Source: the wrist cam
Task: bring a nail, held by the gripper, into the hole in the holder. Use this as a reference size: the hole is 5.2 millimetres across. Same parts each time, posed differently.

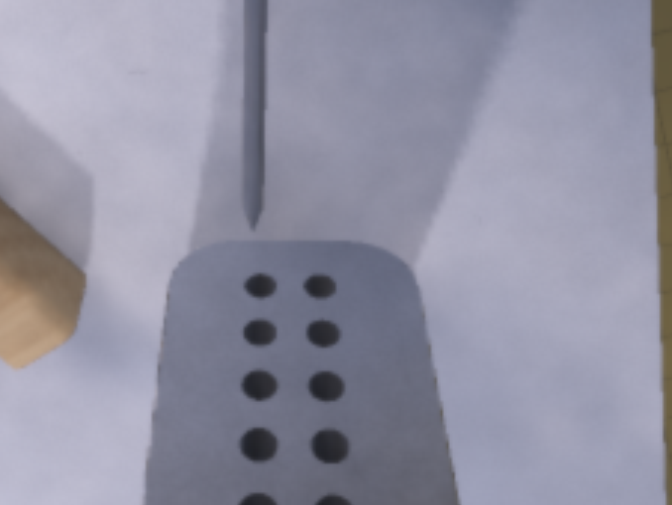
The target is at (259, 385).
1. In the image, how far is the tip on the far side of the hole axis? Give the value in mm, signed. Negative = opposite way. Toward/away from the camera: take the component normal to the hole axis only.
1.2
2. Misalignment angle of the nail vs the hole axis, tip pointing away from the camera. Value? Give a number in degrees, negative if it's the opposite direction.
2
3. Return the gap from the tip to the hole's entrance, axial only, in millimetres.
27.5

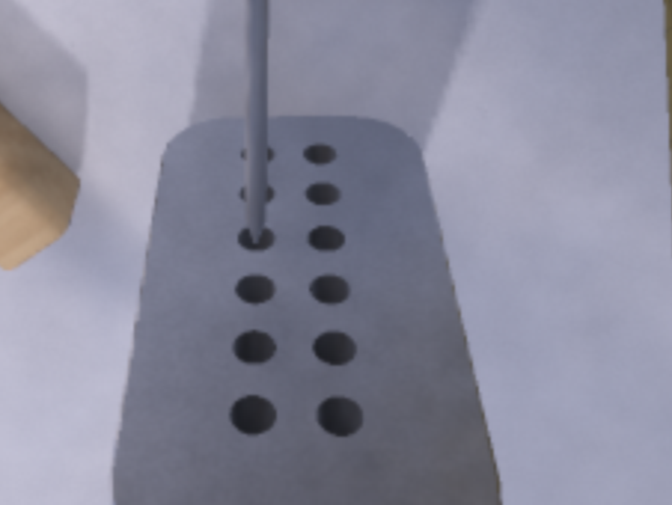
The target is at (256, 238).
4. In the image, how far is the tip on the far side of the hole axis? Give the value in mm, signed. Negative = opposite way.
-5.7
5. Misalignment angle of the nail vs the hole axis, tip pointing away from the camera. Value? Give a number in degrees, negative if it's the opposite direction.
1
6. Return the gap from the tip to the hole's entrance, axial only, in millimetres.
4.1

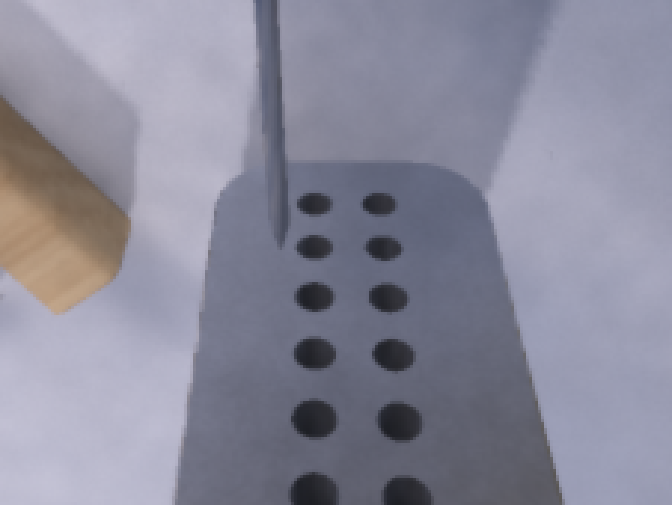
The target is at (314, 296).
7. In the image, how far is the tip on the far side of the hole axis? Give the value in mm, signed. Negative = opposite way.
0.2
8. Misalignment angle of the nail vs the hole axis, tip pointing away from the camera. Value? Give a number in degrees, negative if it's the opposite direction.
0
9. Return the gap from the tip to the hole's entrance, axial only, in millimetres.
7.8

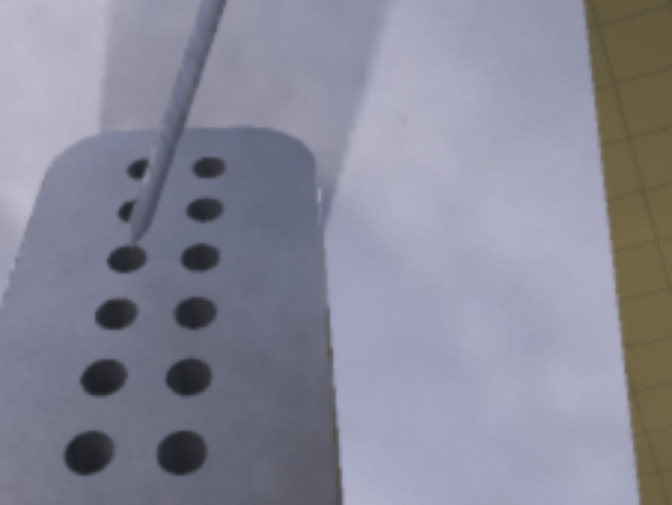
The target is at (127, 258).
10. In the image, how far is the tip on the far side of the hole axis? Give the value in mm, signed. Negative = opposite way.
-1.1
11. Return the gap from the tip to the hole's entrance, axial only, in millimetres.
2.6

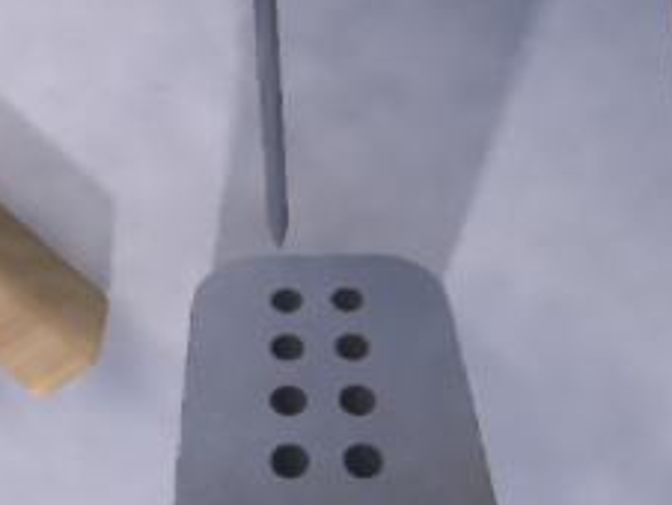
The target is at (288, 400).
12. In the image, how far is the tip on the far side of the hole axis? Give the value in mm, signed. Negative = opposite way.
0.0
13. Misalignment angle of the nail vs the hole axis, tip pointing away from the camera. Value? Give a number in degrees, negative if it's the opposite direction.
0
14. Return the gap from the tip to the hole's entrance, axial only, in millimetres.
26.5

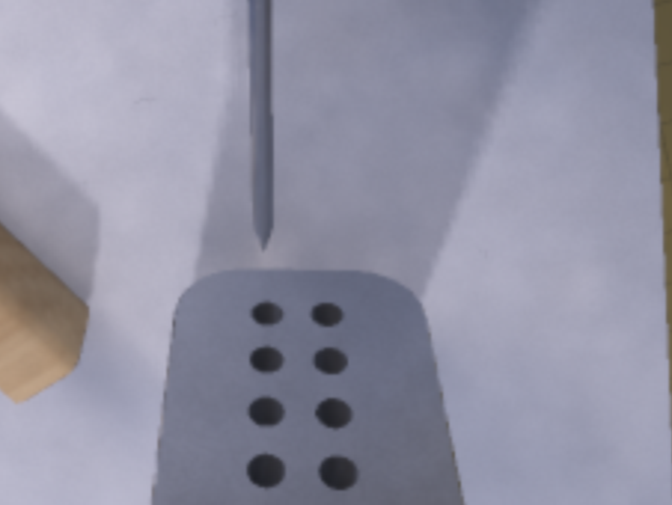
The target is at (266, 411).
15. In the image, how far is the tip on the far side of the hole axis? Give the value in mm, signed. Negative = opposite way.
-1.6
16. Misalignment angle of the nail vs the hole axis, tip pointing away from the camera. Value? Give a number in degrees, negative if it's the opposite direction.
1
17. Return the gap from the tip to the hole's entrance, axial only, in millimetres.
29.7

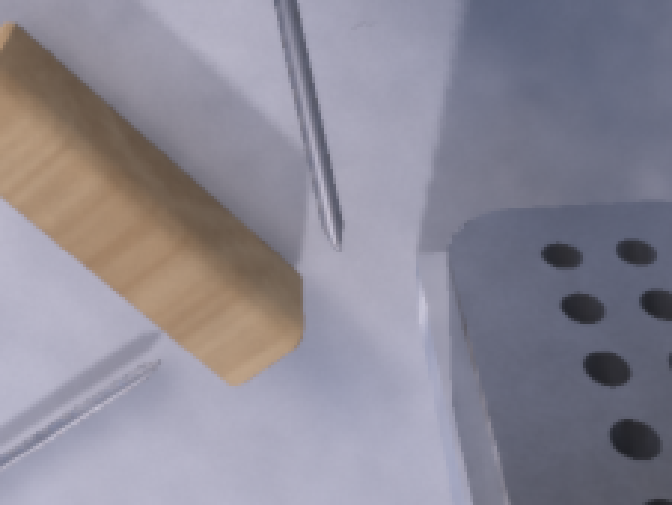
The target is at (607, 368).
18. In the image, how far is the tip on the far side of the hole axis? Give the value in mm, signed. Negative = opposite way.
7.7
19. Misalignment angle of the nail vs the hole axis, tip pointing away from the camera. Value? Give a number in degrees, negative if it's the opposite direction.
0
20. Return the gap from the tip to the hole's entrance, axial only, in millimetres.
8.2

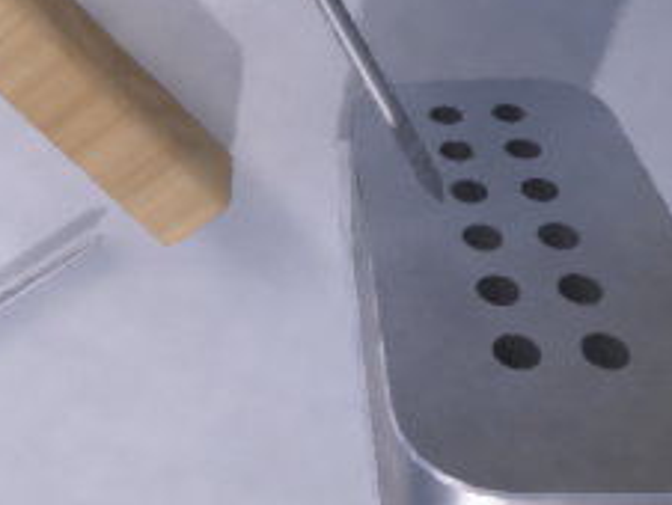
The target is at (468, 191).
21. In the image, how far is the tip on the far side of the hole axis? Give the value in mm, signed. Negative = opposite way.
-9.1
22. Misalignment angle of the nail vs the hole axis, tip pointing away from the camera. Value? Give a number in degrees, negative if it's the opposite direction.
10
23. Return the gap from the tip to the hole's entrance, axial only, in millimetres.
4.7
